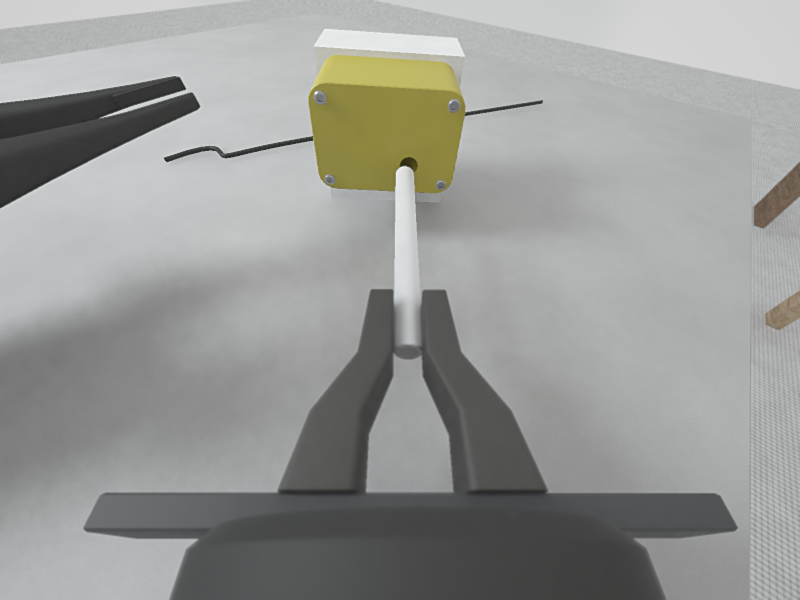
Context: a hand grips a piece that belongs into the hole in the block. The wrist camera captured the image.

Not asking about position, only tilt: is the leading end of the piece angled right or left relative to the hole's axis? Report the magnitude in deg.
0°
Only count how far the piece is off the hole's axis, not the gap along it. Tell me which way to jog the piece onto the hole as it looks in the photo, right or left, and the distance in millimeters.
Right, 2.0 millimeters
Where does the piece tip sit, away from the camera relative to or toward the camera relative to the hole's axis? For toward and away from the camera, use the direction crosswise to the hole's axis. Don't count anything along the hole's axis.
Away
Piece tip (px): (404, 174)
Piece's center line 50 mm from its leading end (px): (406, 246)
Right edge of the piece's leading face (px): (413, 174)
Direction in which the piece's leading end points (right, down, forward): [0.00, -0.76, 0.64]
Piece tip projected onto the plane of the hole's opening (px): (404, 168)
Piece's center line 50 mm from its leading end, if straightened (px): (406, 246)
